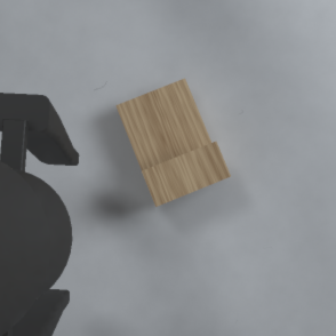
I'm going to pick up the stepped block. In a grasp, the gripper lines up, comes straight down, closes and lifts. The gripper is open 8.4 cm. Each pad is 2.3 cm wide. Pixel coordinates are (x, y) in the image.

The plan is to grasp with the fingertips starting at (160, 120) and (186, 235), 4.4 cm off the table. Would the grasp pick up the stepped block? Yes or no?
No
